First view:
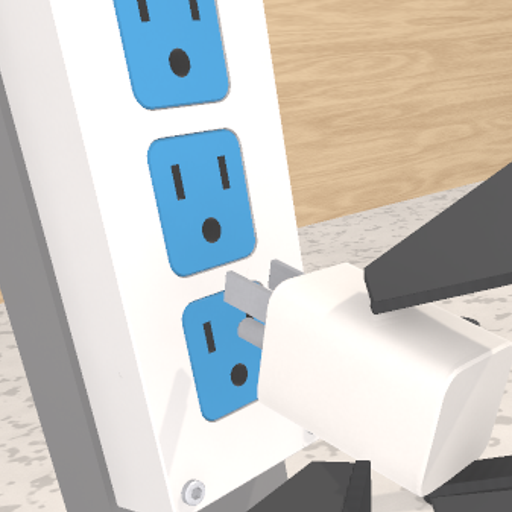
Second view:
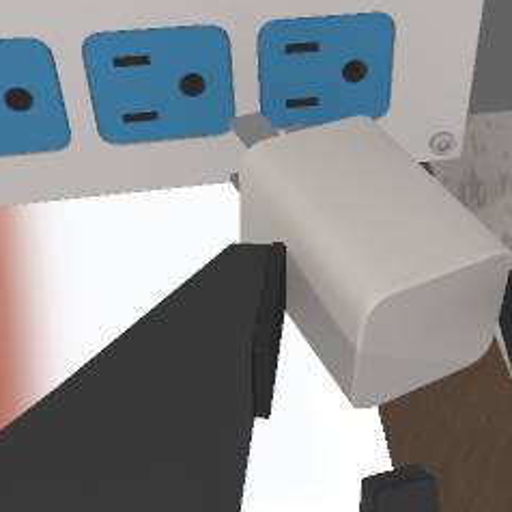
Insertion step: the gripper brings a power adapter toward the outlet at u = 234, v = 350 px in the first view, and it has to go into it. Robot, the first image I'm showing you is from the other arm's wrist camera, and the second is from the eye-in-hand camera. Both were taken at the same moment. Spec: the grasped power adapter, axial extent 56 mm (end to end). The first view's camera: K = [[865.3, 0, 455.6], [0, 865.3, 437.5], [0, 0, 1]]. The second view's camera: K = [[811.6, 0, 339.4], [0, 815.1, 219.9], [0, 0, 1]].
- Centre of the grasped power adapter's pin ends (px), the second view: [267, 139]
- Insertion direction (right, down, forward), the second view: [-0.20, -0.64, 0.74]
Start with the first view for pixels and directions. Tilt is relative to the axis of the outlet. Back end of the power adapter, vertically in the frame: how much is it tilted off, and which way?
17.4°, down
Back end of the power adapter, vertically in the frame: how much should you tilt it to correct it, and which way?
17.4°, up
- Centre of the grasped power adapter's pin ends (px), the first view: [246, 301]
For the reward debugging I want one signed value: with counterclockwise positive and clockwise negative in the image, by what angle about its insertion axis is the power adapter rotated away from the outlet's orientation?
-2.9°
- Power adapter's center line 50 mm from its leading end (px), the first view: [441, 405]
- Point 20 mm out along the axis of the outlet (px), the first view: [300, 360]
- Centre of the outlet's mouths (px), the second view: [326, 73]
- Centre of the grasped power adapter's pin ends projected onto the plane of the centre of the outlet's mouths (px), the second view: [259, 103]
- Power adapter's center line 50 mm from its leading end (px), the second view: [410, 306]
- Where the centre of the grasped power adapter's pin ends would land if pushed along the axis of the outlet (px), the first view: [203, 296]
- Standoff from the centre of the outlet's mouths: 13 mm
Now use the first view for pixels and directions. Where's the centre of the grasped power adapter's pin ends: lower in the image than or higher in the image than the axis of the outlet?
Higher
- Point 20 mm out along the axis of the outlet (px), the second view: [347, 128]
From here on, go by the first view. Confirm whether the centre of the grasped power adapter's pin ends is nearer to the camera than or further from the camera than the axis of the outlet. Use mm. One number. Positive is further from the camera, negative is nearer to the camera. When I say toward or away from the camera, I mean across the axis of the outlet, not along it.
-11
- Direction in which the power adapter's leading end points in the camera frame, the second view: [-0.50, -0.58, 0.64]
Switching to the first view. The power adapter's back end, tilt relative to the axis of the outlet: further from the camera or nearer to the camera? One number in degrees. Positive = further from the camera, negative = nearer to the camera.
6.6
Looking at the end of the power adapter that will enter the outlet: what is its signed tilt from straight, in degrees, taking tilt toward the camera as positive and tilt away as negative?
6.6°
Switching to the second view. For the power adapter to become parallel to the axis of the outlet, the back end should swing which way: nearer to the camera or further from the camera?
Nearer
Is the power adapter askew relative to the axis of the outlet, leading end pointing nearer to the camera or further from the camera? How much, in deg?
Nearer, 5.2 degrees
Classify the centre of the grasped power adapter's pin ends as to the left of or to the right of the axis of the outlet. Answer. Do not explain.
Left
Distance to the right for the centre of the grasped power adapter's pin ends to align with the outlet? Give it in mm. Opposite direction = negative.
15
